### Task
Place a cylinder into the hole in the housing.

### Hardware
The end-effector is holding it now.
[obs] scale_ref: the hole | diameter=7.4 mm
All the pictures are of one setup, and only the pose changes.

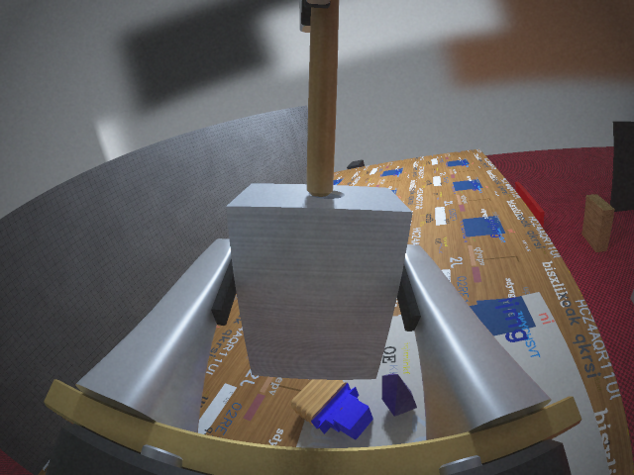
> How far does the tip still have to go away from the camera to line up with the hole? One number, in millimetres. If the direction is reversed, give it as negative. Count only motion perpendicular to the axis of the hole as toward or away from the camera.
1.3
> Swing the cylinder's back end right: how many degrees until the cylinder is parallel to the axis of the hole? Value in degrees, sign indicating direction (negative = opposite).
0
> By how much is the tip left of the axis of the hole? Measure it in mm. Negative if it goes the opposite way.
1.7
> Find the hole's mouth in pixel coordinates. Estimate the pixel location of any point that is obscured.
(326, 194)

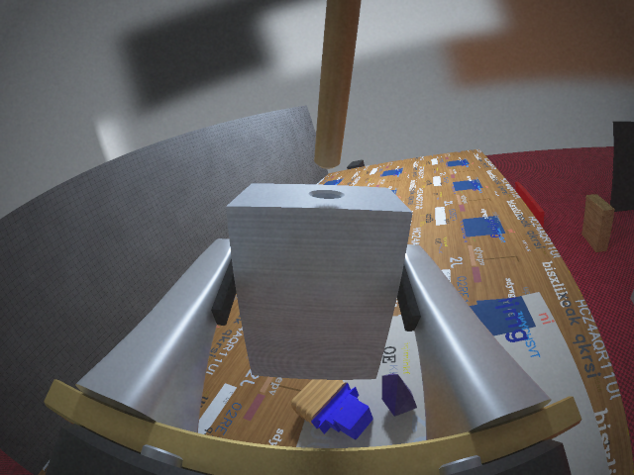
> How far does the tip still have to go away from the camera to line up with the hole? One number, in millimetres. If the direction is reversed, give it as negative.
-1.9
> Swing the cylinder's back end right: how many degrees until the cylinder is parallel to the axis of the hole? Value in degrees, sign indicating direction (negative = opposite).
-3
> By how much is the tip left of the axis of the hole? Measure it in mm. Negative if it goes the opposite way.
0.2
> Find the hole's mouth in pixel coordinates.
(326, 194)

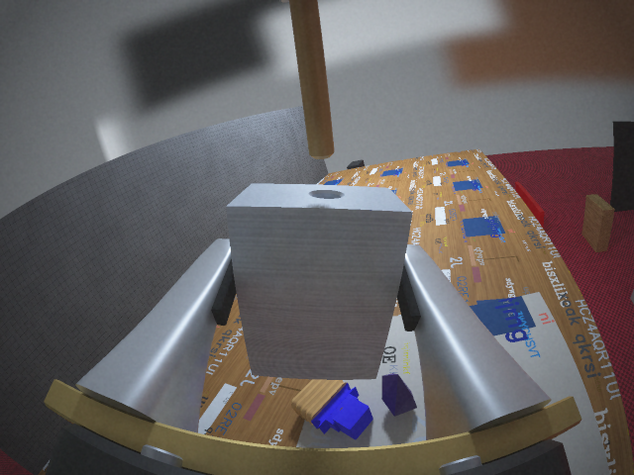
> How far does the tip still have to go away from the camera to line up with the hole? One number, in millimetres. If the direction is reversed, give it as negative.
-3.8
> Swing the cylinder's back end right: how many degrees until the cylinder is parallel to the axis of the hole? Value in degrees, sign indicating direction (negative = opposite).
8
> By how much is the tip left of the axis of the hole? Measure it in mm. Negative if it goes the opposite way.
1.4
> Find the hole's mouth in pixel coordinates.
(326, 194)

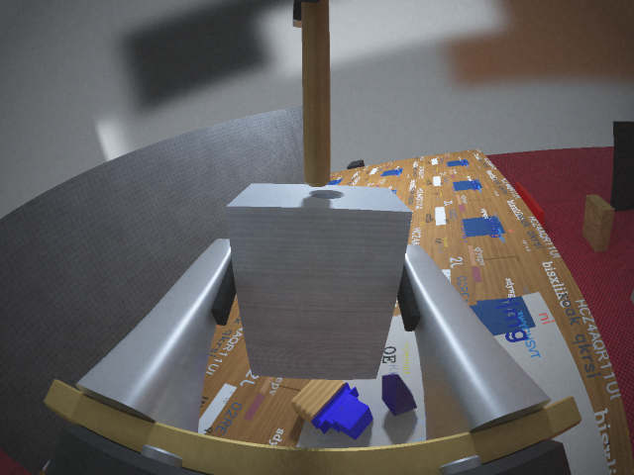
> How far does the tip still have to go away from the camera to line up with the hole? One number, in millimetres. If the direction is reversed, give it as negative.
0.3
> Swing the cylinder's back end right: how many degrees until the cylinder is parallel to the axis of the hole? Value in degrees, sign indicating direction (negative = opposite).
2
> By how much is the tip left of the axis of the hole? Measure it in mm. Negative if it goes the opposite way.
2.3
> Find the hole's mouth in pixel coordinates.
(326, 194)

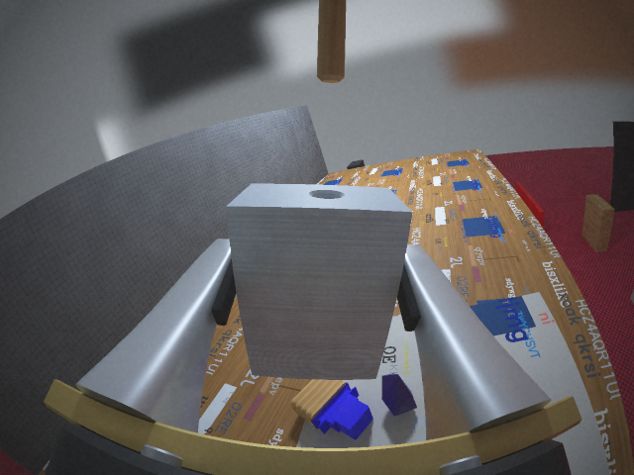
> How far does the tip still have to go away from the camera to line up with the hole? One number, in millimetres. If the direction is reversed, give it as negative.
0.0
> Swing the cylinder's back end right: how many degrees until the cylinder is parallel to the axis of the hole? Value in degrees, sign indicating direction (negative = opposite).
0
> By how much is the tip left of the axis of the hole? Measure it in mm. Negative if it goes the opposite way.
0.0
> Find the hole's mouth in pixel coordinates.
(326, 194)

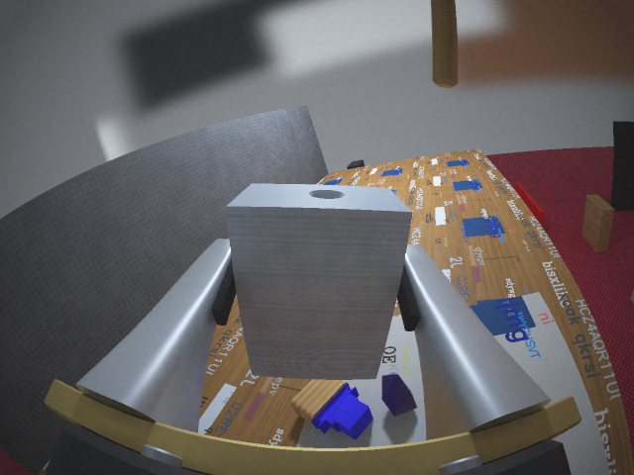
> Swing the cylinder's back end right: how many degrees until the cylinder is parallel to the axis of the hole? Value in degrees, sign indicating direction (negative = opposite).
0
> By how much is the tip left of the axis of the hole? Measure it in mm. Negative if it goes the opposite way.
-26.6
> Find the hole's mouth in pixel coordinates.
(326, 194)

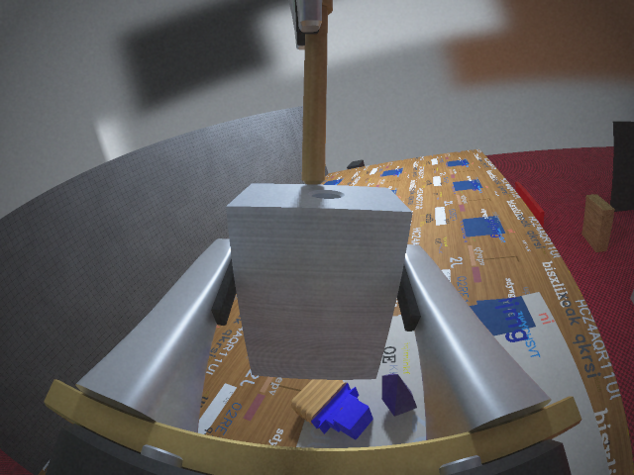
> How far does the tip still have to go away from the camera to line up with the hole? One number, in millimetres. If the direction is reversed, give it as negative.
-8.9
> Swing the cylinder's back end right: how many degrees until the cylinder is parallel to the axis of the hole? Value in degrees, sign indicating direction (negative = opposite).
0
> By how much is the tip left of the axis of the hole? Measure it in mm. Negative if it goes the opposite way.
3.5
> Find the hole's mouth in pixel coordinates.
(326, 194)

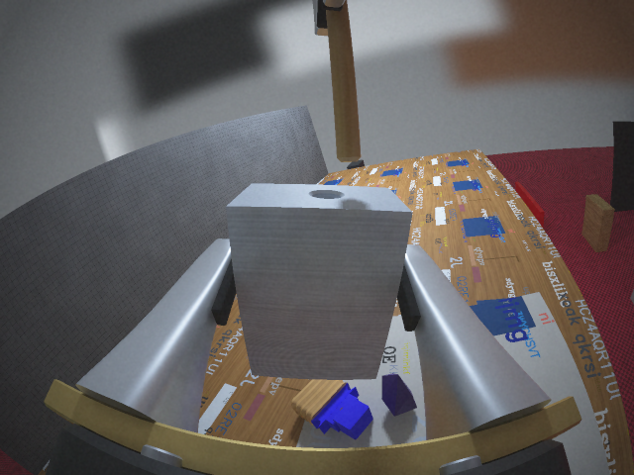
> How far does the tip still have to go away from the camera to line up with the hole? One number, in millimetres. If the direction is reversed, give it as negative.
-6.7
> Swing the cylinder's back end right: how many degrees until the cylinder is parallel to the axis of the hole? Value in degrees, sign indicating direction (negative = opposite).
6
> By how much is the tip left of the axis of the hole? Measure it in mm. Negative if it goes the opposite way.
-5.2
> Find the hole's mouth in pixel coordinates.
(326, 194)
